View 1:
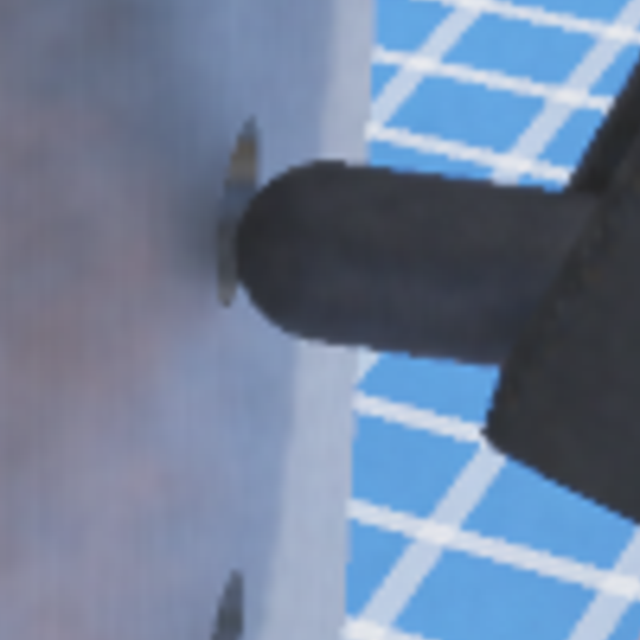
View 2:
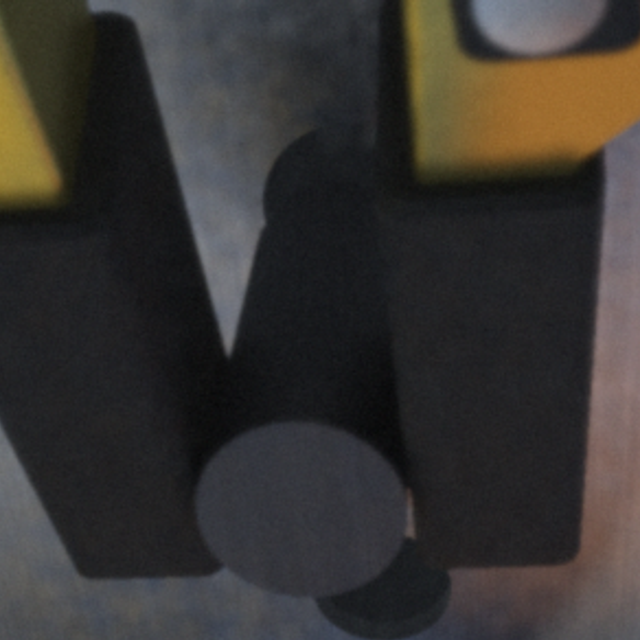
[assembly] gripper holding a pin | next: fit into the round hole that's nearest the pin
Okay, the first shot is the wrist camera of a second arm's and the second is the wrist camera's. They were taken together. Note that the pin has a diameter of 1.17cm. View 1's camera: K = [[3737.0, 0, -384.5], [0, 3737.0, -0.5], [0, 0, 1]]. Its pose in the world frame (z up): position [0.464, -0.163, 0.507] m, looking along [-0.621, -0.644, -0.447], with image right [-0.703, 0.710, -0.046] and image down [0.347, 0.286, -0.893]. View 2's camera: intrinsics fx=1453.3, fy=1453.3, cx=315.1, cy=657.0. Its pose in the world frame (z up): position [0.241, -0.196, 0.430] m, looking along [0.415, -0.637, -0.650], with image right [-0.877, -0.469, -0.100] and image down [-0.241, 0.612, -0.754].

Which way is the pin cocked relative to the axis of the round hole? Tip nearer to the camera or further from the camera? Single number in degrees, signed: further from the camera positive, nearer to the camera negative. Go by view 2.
1

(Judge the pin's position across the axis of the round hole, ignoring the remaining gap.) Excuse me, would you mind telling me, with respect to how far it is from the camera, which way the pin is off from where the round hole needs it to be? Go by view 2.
Too far from the camera

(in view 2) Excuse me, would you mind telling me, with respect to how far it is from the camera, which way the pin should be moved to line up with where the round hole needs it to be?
Nearer the camera
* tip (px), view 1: (238, 239)
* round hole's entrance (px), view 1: (238, 212)
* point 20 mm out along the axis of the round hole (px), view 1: (554, 258)
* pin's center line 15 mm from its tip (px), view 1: (473, 271)
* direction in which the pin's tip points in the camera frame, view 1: [-0.93, -0.11, 0.34]
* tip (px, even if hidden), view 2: (341, 231)
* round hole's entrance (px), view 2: (347, 208)
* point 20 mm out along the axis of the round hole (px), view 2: (326, 343)
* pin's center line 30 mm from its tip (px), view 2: (310, 452)
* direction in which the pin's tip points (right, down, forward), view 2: [0.07, -0.65, 0.76]
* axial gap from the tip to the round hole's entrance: 0.02 cm
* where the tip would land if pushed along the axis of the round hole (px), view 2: (341, 230)
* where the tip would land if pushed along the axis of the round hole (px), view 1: (235, 239)

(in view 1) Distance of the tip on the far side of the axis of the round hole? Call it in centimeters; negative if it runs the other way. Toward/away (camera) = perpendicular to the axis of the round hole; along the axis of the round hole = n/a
0.04
